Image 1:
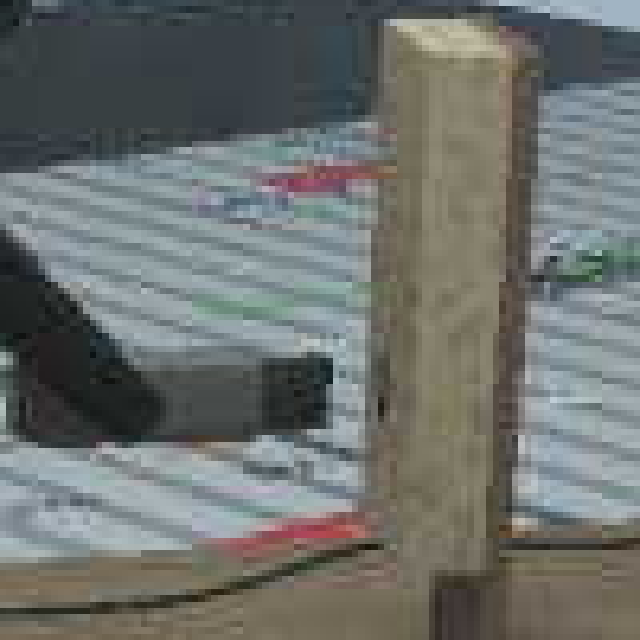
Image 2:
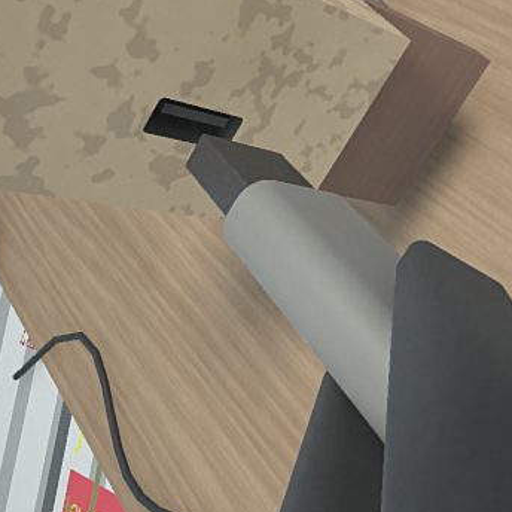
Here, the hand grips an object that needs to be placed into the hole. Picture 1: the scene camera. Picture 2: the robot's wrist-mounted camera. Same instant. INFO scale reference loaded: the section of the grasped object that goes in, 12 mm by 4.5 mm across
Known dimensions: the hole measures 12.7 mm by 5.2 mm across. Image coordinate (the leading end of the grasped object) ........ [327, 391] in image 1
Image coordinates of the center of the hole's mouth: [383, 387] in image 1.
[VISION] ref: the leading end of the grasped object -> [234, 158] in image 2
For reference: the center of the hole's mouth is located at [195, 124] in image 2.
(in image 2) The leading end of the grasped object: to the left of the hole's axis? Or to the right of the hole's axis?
right
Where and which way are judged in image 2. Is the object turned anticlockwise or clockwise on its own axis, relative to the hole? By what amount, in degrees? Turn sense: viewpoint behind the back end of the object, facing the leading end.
1 degree clockwise
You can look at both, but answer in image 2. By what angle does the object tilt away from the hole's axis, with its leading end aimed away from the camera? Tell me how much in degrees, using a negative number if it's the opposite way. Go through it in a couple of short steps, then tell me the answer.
If it were straight, the object would be seen about 45° from end-on
It's seen about 43° from end-on
Its back end leans 45 - 43 = 2° nearer to the camera, so its leading end points further from the camera
Answer: +2
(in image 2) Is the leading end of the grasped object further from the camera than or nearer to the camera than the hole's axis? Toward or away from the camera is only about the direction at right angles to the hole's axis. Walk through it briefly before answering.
Image 2: leading end at [234, 158], hole at [195, 124]
Image 1: leading end at [327, 391], hole at [383, 387]
Let g be the gap along the axis, d the offset away from image 2's camera, and s the offset to the right in image 2
s ≈ 1.3 mm
In image 2 it looks 5.9 mm out along the axis: 0.66 g + 0.75 d - 0.01 s = 5.9
In image 1 it looks 9.2 mm out along the axis: 0.98 g + 0.16 d - 0.15 s = 9.2
Solving: g = 9.7 mm, d = -0.6 mm
Answer: nearer
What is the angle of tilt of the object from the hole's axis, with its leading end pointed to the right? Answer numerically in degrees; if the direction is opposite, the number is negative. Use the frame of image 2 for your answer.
-3
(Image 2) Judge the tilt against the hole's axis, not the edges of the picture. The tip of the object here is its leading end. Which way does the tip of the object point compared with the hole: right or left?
Left
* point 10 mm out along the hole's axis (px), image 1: [324, 388]
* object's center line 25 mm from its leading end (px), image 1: [180, 395]
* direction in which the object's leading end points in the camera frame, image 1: [0.97, -0.06, 0.23]
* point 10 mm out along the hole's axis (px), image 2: [228, 170]
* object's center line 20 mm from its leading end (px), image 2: [323, 259]
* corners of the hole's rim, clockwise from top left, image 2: [161, 96], [244, 118], [225, 150], [141, 132]
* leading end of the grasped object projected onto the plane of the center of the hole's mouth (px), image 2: [201, 115]
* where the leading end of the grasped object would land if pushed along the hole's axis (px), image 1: [385, 390]
